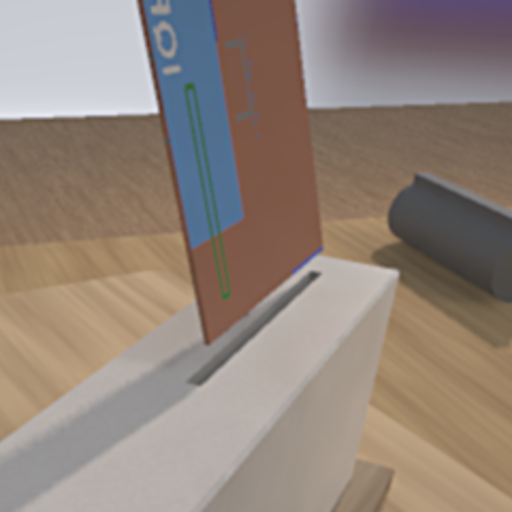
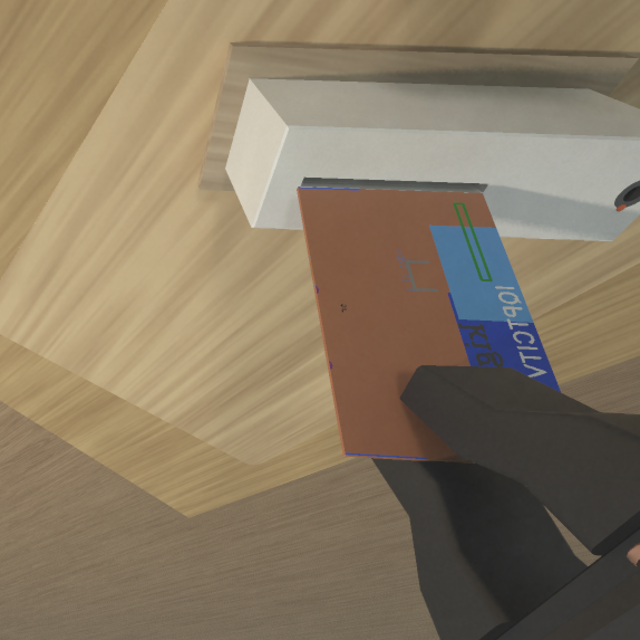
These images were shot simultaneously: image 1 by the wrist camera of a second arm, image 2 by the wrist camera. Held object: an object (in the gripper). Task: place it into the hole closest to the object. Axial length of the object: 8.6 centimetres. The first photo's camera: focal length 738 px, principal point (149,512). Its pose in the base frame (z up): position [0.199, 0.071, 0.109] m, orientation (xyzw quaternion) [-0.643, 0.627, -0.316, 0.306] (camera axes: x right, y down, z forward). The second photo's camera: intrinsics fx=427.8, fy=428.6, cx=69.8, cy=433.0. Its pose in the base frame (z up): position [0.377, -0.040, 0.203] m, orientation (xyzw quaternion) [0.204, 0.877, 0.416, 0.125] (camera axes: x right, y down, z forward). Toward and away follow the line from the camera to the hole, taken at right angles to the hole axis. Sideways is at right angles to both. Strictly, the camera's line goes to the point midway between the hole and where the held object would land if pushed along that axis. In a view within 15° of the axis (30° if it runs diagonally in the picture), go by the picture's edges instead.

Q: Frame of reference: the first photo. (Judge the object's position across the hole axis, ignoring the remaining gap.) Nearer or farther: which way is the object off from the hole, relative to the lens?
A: Farther
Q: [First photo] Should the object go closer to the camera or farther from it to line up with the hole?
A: Closer
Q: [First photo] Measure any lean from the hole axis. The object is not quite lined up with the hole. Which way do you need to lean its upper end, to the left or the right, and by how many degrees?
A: To the right, 16°
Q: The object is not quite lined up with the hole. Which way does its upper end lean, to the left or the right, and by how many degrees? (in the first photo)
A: To the left, 16°
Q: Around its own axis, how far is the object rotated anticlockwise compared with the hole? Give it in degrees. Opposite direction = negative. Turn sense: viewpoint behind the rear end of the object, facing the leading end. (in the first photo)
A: 1
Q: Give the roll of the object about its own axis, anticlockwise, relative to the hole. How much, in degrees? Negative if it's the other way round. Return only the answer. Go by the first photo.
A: 1
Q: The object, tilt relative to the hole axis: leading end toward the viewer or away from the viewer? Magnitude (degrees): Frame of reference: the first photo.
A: toward, 7 degrees
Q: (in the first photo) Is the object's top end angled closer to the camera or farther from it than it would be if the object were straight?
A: It's angled farther from the camera.
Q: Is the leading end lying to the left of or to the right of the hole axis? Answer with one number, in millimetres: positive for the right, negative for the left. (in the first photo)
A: 1
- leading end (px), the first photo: (273,291)
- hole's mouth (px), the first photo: (264,319)
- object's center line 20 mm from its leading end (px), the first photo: (254,167)
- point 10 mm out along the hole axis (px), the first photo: (271,262)
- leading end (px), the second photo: (388,190)
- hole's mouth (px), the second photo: (393,185)
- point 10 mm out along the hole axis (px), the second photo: (408,199)
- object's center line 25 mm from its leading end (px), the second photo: (406,255)
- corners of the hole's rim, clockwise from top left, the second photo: (304,177), (489,183), (482,192), (300,186)
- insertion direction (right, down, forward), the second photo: [0.05, -0.78, 0.62]
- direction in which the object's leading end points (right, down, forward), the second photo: [0.07, -0.93, 0.37]
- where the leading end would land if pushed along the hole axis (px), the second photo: (383,185)
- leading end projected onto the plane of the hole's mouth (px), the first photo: (270,313)
